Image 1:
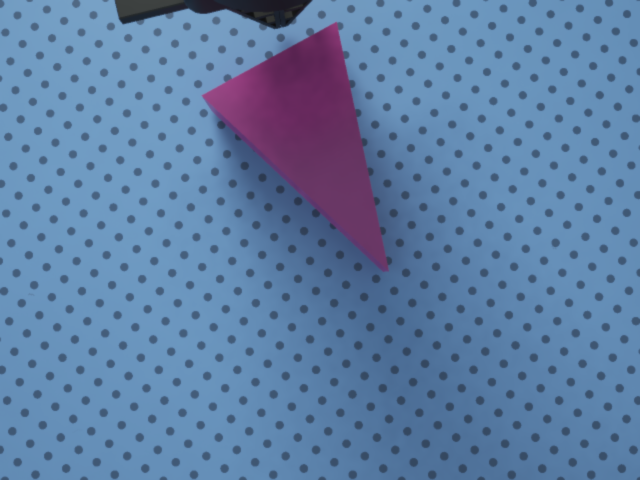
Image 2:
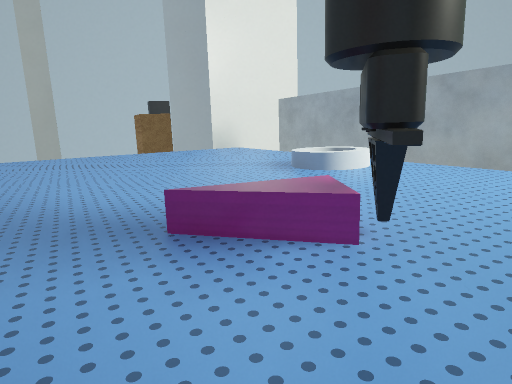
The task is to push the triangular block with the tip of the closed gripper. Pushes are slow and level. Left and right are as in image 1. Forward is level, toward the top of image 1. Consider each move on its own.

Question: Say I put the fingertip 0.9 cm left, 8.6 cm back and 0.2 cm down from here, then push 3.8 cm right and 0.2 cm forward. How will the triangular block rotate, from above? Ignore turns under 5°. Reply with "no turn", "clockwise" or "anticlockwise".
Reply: anticlockwise

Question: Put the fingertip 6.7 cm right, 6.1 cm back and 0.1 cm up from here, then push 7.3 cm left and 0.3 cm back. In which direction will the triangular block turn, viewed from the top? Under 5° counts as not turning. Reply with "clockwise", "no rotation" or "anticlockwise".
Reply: clockwise
